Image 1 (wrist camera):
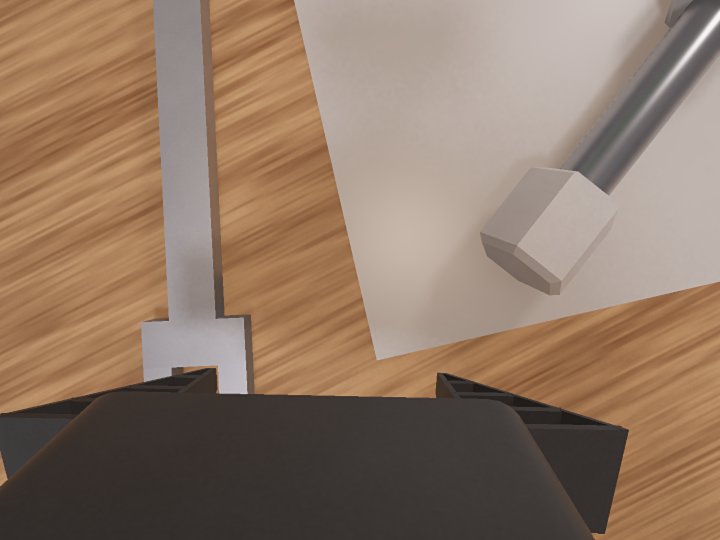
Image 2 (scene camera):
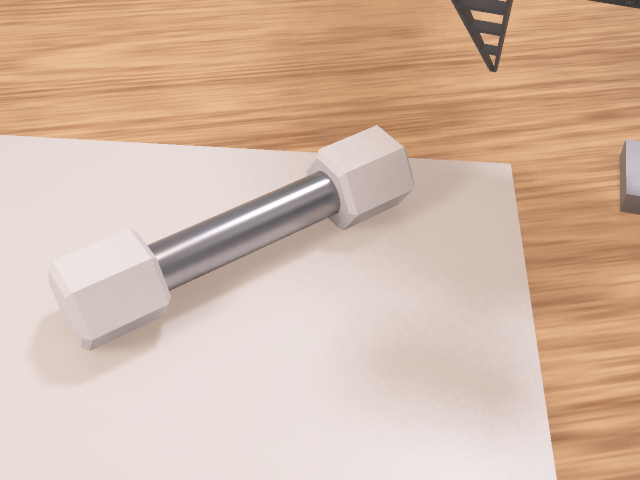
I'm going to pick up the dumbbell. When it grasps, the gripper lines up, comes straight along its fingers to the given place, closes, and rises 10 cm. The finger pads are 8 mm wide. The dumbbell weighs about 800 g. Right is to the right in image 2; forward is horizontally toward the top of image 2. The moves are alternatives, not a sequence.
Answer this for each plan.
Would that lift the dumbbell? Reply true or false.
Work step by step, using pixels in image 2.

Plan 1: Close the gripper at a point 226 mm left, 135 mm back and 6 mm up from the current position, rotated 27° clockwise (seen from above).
Open fingertips: (19, 213) and (124, 313)
Their height above the table: 70 mm
Way in: clear.
Between the pads: nothing. They close 140 mm to the side of it.
Answer: false

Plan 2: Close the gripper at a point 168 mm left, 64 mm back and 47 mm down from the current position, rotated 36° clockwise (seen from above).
Open fingertips: (201, 192) and (281, 278)
Their height above the table: 17 mm
Way in: clear.
The fingers overlap it by 16 mm from their tips.
Width at the pads: 23 mm
Once gripped, the pads press on it head-on.
Weight: about 800 g
Center of mass: (244, 229)
The pads can hold that.
Answer: true
